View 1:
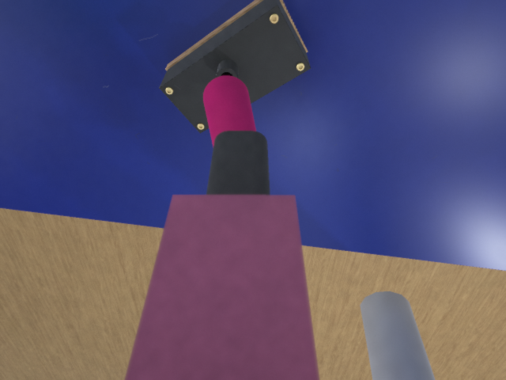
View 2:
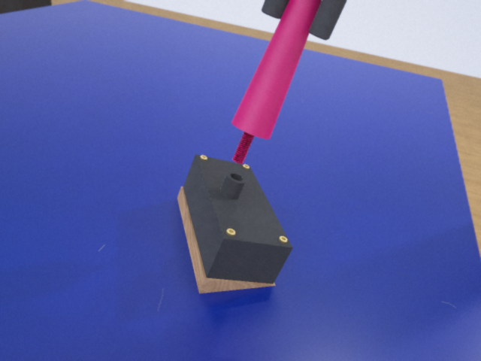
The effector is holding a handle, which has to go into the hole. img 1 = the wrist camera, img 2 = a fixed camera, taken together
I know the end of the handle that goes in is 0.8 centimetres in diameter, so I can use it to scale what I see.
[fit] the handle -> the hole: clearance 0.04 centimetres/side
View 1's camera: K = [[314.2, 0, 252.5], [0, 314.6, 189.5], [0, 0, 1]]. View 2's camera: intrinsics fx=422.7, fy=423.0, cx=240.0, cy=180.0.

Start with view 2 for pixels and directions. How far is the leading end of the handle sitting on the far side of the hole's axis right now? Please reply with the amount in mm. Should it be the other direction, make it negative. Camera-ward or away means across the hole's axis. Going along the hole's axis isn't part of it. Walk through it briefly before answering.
View 2: tip at (237, 161), hole at (236, 176)
View 1: tip at (222, 81), hole at (226, 78)
Let g be the gap along the axis, d the offset away from view 2's camera, and s the offset to the right in view 2
s ≈ -3.5 mm
In view 2 it looks 9.6 mm out along the axis: 0.9 g + 0.44 d = 9.6
In view 1 it looks -2.3 mm across the axis (right is positive): 0.95 d + 0.32 s = -2.3
Solving: g = 11.3 mm, d = -1.2 mm
Final answer: -1.2
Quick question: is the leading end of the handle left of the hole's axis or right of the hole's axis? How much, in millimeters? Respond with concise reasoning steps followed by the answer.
Tip at (237, 161), hole at (236, 176)
Gap along the axis ≈ 11.3 mm
Pushed straight in, it lands at (231, 175)
Its miss has a component of 5.2 px left
Scale that way ≈ 1.48 px/mm
Offset = 5.2 / 1.48 = 3.5 mm
Final answer: 3.5 mm left
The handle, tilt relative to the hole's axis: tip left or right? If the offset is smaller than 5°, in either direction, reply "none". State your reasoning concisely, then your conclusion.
Tip at (237, 161)
50 mm back along its center line: (267, 90)
If it were straight, that would be at (266, 92)
The difference has a component of 0.3 px right
At about 1.61 px/mm, that's 0.3 / 1.61 = 0.2 mm
Its rear end leans asin(0.2 / 50) = 0° that way
Final answer: none
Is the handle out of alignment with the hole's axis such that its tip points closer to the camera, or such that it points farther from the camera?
closer
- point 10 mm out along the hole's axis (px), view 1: (225, 85)
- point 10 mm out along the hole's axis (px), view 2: (241, 164)
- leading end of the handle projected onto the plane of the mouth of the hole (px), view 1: (224, 73)
